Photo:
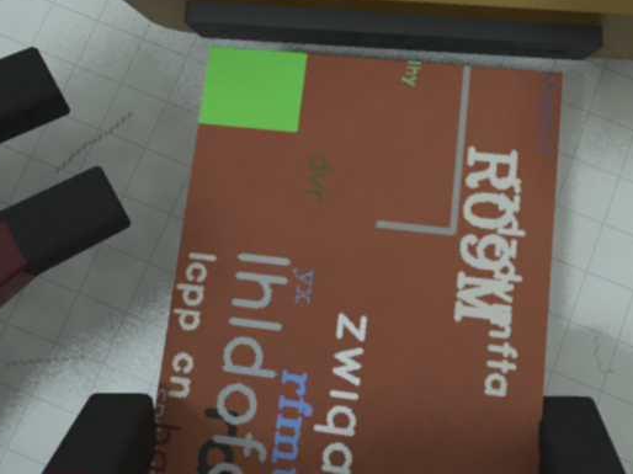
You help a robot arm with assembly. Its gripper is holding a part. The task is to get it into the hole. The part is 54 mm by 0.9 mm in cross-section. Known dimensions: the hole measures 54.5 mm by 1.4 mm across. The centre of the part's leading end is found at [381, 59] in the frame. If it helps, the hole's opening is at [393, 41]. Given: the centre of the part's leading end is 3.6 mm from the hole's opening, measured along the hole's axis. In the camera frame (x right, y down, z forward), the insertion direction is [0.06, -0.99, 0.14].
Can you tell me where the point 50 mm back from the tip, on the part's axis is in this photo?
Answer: [343, 407]
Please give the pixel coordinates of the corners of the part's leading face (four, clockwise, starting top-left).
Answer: [219, 45], [553, 72], [552, 73], [221, 47]
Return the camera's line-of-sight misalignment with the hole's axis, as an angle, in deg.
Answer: 76.0°
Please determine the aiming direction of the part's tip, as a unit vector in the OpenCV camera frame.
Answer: [0.10, -0.98, 0.16]
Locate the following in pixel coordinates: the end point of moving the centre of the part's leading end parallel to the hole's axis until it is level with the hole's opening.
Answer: [382, 36]
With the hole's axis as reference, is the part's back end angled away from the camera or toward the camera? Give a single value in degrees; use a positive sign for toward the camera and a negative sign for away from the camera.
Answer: 0.7
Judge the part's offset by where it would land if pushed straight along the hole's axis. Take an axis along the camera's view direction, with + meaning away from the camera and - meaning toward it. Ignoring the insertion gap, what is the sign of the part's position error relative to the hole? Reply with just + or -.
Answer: -
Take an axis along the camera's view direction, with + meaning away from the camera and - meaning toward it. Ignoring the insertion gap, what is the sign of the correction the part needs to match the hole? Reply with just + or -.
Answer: +
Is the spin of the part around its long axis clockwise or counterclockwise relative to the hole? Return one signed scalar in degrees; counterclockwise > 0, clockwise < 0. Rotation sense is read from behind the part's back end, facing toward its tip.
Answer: 7.0
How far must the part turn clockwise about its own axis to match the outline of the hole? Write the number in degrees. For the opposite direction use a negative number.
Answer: 7.0
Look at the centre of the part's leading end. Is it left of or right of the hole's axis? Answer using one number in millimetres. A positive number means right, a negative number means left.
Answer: -2
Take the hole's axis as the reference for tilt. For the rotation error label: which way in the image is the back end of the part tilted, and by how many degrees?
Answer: Left, 2.7°
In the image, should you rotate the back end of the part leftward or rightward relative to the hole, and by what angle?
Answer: Rightward, 2.7°
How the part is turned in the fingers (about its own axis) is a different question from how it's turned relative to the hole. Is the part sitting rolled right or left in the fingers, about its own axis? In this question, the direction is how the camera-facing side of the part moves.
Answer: left
